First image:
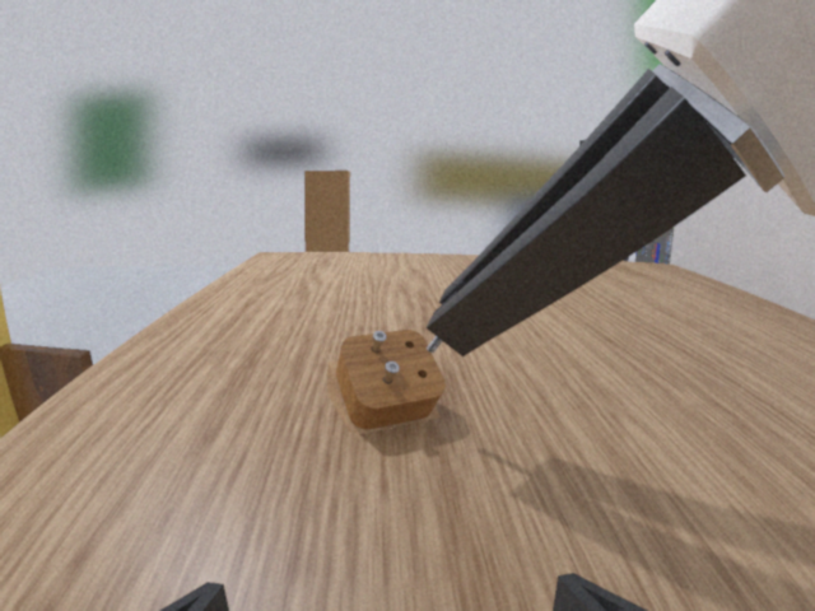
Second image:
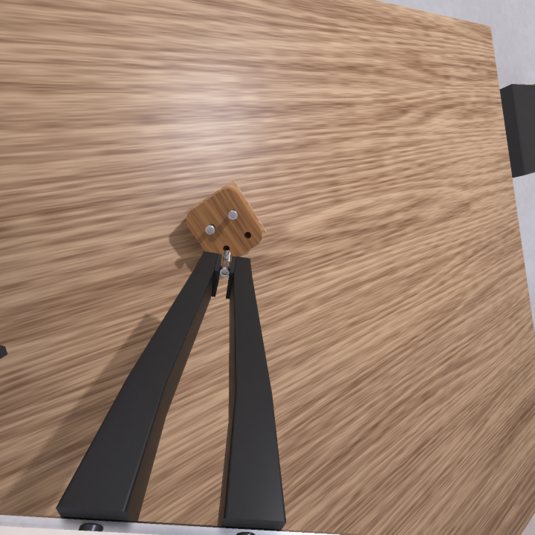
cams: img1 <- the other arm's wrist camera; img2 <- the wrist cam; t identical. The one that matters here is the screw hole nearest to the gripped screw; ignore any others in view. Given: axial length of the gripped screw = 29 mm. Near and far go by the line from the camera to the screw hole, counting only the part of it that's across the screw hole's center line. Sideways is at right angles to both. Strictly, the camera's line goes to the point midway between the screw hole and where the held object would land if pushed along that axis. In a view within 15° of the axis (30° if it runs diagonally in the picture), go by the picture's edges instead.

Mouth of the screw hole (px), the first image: (422, 373)
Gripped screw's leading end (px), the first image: (430, 349)
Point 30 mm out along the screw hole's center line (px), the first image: (441, 334)
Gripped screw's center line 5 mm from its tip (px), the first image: (435, 343)
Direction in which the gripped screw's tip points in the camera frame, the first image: [-0.37, 0.64, 0.68]
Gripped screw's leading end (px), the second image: (227, 253)
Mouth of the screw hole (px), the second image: (226, 248)
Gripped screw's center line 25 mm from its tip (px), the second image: (224, 269)
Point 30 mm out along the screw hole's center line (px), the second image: (222, 260)
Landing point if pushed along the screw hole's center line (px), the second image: (228, 247)
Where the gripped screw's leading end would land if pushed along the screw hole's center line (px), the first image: (421, 370)

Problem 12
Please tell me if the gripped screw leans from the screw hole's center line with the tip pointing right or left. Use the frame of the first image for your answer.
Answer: Left

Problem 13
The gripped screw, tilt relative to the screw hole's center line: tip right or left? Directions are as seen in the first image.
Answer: Left

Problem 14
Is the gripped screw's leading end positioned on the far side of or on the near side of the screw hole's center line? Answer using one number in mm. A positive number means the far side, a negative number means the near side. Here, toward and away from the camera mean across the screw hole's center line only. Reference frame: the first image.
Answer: 1.5
